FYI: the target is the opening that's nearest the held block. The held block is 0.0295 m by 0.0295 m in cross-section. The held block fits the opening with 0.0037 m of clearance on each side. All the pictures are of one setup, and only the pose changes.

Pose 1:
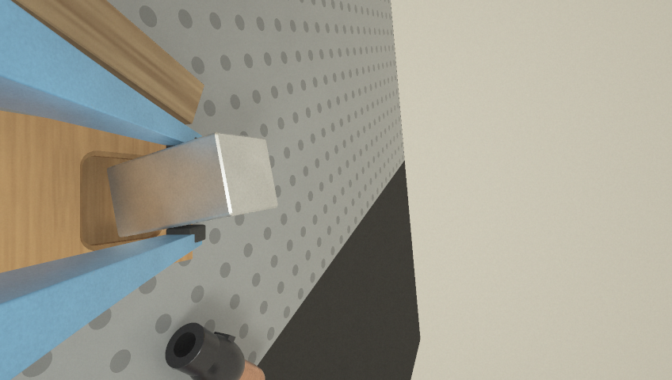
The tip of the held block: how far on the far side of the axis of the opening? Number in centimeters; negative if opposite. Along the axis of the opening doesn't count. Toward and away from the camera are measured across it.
0.4

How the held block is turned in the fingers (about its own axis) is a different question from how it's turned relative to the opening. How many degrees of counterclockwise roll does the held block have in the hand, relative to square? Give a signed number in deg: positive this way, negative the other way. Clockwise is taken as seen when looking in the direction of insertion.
3

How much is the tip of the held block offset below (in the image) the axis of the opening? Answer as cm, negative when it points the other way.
0.0

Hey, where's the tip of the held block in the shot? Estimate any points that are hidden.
(143, 199)

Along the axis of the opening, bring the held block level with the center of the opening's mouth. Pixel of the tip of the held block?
(138, 199)

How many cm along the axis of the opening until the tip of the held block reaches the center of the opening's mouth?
0.4 cm

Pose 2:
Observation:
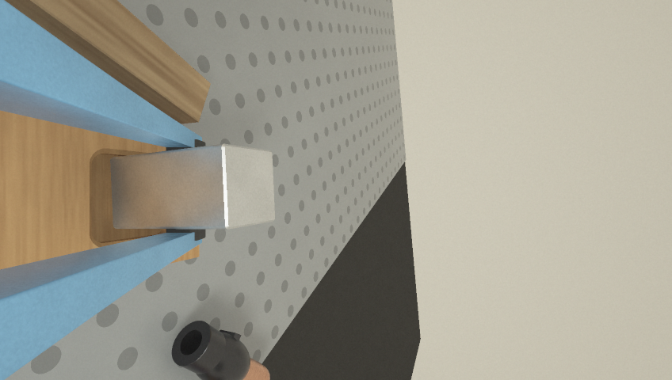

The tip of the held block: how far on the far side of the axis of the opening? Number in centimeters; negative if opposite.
0.2

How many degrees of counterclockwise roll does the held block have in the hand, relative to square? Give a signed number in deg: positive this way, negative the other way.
1

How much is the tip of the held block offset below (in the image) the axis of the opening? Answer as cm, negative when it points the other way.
-0.2

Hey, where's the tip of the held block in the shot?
(143, 192)

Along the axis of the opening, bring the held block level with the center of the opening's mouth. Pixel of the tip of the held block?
(142, 192)

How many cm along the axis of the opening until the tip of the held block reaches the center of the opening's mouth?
0.1 cm

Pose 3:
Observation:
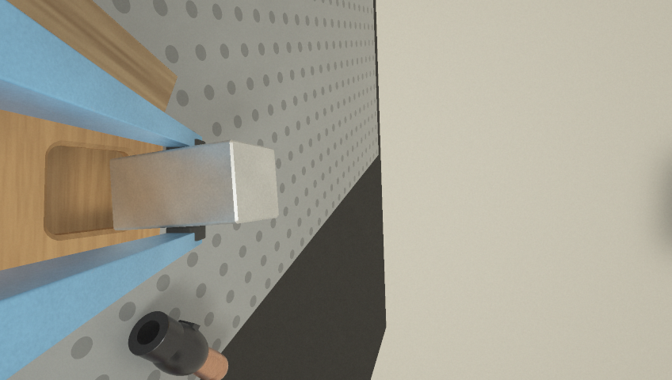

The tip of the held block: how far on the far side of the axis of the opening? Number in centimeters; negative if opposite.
0.7

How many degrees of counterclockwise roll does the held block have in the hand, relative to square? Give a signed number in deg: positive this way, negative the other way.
0

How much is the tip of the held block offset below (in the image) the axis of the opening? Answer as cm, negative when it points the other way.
0.0

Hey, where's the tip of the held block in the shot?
(142, 194)

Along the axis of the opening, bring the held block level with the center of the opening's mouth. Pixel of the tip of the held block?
(111, 191)

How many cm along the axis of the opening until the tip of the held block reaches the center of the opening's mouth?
1.9 cm

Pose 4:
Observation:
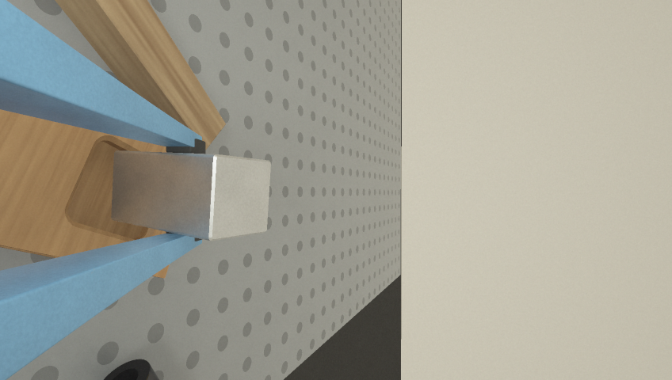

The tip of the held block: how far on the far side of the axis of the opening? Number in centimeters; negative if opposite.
0.5

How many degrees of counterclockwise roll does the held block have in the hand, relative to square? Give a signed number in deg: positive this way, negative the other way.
0

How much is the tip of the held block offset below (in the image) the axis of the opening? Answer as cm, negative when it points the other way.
-0.3

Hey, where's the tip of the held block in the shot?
(145, 185)

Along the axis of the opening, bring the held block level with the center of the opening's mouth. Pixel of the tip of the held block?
(135, 186)

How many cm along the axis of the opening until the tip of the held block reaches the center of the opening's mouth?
0.7 cm

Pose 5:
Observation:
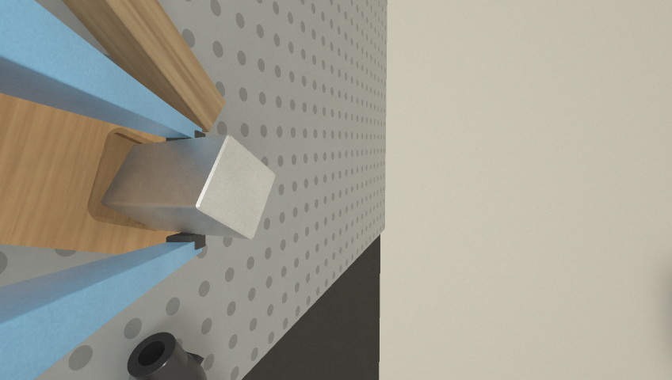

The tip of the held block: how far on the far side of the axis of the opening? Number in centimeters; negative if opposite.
0.1

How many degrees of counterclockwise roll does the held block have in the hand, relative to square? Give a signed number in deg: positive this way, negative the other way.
-28

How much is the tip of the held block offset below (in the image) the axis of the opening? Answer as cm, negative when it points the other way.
0.3

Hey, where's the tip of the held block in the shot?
(146, 188)

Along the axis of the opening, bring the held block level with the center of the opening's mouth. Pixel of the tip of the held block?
(141, 188)

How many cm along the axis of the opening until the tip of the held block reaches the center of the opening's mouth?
0.3 cm

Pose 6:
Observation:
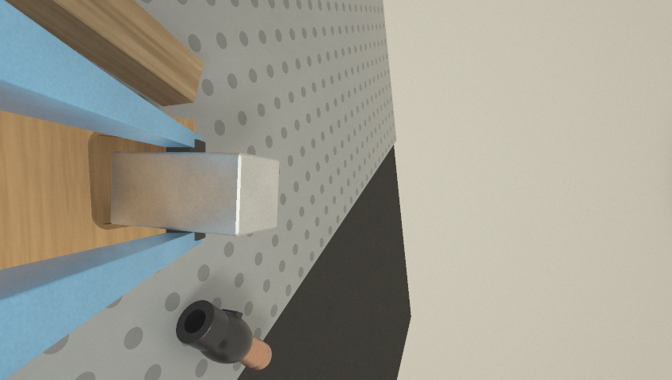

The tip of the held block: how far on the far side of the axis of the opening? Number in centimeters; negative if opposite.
0.0

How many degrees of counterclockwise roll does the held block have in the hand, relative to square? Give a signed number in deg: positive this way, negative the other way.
0

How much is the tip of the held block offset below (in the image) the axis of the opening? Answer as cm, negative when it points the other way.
0.4

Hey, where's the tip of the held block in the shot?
(141, 187)

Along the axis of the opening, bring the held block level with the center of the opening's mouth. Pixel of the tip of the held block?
(138, 187)

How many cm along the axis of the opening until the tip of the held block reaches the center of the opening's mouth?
0.2 cm

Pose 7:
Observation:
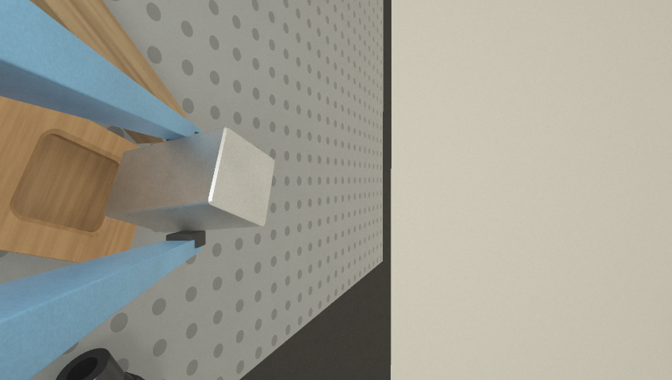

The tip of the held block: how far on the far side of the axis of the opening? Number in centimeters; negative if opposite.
1.2

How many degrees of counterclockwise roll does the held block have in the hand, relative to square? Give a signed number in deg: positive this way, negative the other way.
-21

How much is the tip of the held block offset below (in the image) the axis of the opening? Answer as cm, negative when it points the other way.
0.3

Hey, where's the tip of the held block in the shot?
(144, 193)

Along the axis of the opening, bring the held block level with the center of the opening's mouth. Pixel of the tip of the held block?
(103, 192)

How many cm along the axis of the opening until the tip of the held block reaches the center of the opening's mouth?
2.8 cm
